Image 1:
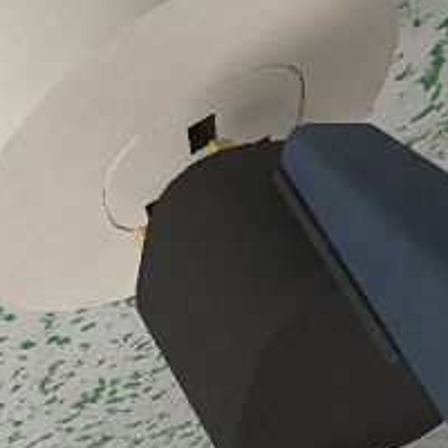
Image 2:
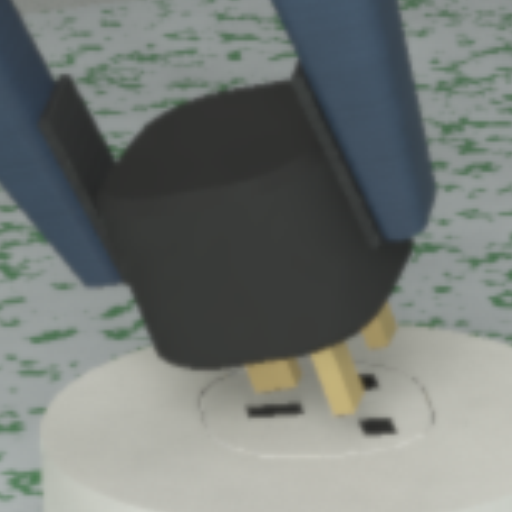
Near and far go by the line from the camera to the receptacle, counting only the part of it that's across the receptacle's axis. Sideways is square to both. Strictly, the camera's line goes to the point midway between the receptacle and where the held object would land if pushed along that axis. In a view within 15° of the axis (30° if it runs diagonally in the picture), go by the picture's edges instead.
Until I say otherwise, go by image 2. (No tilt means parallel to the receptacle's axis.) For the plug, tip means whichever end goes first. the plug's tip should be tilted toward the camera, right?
yes
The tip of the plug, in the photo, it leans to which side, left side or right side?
right
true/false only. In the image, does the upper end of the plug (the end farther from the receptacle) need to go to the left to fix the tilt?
false
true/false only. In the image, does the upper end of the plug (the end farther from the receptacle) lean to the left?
true
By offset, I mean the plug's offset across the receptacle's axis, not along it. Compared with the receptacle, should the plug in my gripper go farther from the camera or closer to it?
It should go farther from the camera.
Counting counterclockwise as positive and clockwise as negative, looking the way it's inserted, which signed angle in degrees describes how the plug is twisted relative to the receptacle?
-25°
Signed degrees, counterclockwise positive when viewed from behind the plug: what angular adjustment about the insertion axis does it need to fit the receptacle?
+25
